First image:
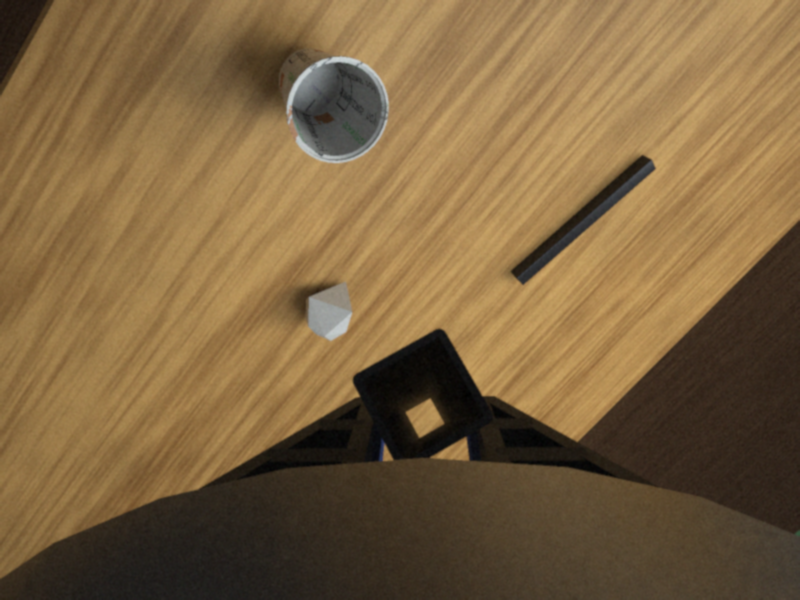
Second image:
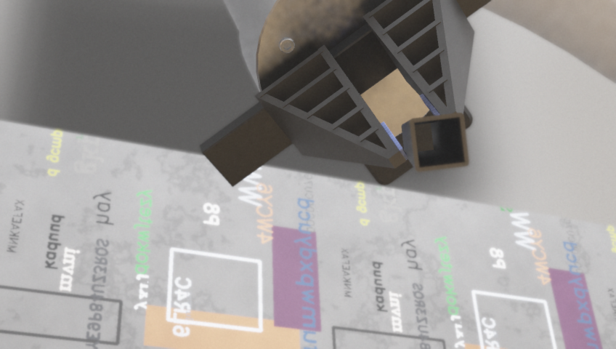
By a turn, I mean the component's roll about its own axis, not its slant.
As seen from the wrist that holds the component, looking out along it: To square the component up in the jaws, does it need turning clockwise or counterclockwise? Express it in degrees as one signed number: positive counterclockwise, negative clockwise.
-28.6
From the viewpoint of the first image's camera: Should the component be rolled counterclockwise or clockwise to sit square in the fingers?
clockwise
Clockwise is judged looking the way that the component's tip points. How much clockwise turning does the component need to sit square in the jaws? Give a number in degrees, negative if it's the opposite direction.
28.6
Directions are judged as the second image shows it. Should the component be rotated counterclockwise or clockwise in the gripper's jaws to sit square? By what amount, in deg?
counterclockwise, 28.6°
